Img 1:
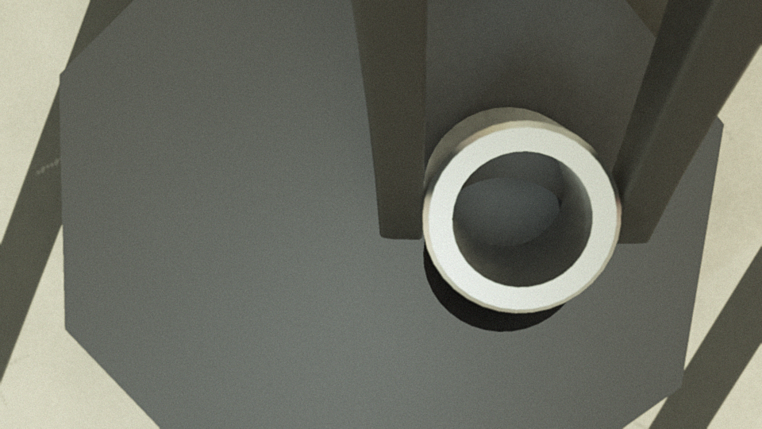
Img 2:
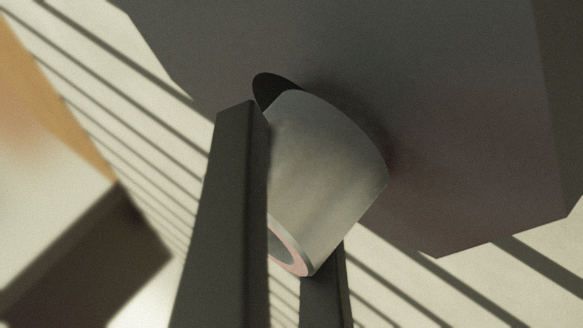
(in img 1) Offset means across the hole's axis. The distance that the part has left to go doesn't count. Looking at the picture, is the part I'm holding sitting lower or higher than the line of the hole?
higher
